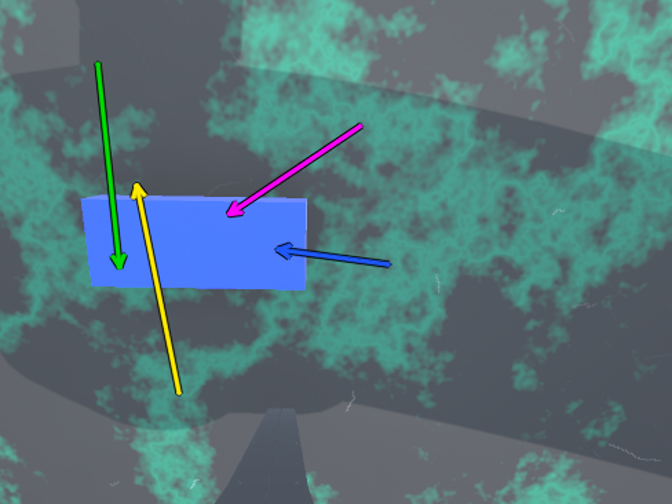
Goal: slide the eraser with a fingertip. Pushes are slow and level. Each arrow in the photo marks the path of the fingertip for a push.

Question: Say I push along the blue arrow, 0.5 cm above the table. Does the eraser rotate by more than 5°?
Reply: No
